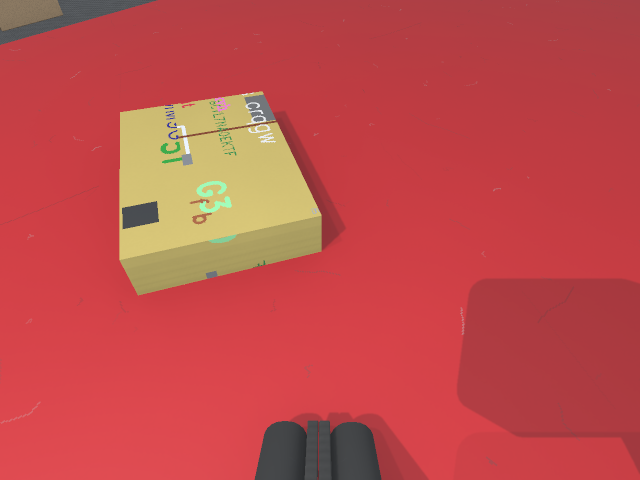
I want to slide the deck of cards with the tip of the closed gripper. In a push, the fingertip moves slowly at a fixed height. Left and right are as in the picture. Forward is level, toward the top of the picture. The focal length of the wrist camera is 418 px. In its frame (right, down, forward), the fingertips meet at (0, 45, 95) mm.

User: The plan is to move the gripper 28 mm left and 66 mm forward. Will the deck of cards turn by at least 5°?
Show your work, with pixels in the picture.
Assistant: The push goes from (318, 437) to (235, 231).
In the picture, it goes mostly up.
The center of mass is at (211, 175). Projected to the push's height, it's at (212, 180).
The push's line passes through the center of mass.
Pushing up, through the center of mass, slides it with almost no turn.
Answer: No
